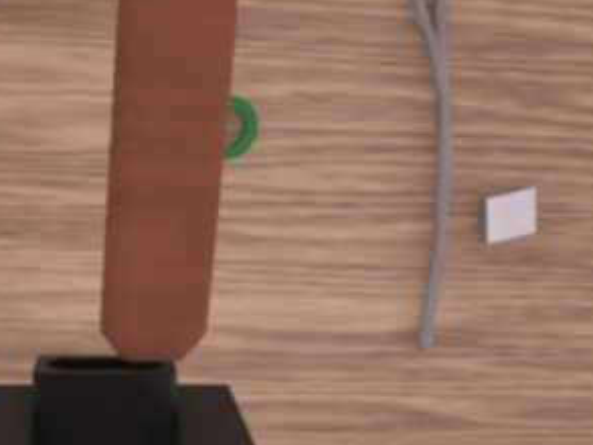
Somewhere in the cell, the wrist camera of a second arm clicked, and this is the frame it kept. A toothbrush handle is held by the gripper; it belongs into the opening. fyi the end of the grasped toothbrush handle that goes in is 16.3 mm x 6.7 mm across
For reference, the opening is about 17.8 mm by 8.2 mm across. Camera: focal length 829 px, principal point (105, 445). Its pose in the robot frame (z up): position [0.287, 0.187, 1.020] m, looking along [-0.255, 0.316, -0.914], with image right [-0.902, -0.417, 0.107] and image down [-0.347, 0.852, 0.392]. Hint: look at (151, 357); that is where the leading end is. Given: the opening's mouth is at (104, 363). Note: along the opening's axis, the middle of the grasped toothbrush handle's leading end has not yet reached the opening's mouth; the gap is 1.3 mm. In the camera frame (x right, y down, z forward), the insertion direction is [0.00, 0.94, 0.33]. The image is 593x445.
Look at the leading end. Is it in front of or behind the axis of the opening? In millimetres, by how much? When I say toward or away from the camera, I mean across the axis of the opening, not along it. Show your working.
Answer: Leading end at (151, 357), opening at (104, 363)
Gap along the axis ≈ 1.3 mm
Pushed straight in, it lands at (151, 365)
Its miss has a component of 1.9 px toward the viewer
Scale that way ≈ 1.57 px/mm
Offset = 1.9 / 1.57 = 1.2 mm
So: in front, 1.2 mm

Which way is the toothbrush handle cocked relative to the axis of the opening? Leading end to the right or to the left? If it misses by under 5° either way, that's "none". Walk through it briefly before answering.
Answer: Leading end at (151, 357)
30 mm back along its center line: (167, 147)
If it were straight, that would be at (155, 147)
The difference has a component of 12.3 px to the right
At about 7.2 px/mm, that's 12.3 / 7.2 = 1.7 mm
Its tail end leans asin(1.7 / 30) = 3° that way, so its leading end points to the left
So: none

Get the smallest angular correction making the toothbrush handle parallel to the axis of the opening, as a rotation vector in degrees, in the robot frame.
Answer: [0, 0, 3]

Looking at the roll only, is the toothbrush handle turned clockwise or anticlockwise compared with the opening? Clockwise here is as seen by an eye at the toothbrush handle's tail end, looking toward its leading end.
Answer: anticlockwise

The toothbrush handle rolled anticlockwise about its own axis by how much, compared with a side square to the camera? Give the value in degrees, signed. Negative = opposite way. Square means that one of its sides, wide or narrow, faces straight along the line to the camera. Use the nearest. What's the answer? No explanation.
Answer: 15

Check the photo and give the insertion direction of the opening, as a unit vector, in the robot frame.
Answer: [-0.41, 0.91, 0.07]
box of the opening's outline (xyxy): [47, 357, 162, 370]
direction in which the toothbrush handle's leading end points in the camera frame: [-0.06, 0.94, 0.33]
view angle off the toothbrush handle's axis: 77°
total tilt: 3°
